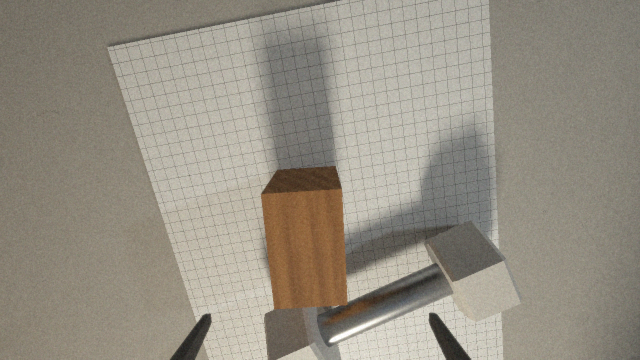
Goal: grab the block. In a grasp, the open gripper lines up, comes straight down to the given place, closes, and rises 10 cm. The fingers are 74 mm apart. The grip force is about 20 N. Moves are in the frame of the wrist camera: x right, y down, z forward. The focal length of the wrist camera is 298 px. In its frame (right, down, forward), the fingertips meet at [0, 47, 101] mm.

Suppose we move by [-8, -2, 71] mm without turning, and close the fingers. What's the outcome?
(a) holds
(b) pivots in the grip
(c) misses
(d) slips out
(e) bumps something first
c
